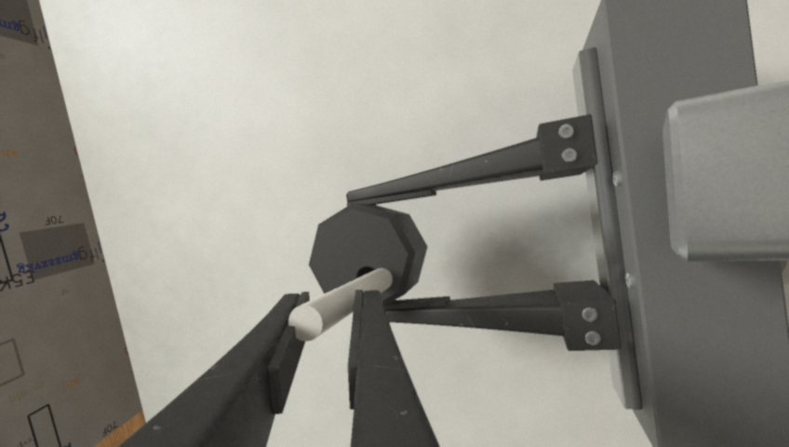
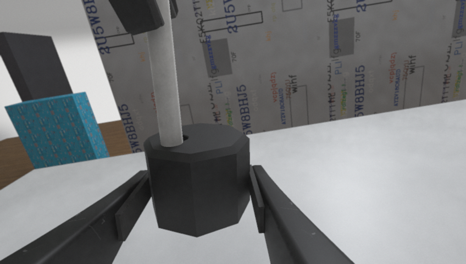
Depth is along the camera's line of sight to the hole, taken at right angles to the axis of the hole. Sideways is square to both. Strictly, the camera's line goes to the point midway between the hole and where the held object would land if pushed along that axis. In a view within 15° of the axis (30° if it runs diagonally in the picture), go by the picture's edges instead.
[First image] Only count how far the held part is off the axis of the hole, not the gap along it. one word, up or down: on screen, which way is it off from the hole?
down

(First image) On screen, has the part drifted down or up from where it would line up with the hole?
Down

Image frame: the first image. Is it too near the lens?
Yes

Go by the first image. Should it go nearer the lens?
No
